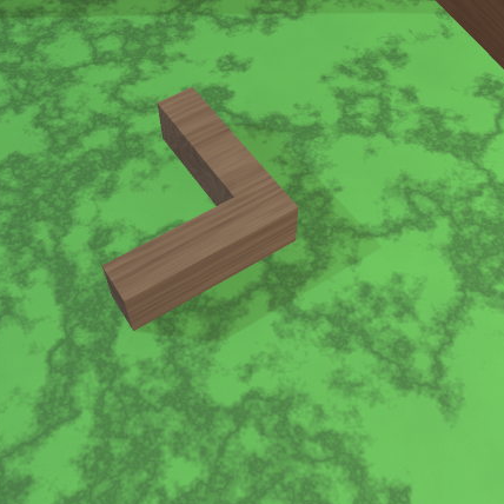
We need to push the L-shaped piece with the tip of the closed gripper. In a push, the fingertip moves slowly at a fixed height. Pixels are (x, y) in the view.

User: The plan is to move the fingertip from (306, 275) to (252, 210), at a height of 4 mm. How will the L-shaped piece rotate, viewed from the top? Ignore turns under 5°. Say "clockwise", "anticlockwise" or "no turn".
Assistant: anticlockwise

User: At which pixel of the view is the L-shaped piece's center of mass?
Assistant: (208, 206)

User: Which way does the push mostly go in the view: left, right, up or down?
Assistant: up
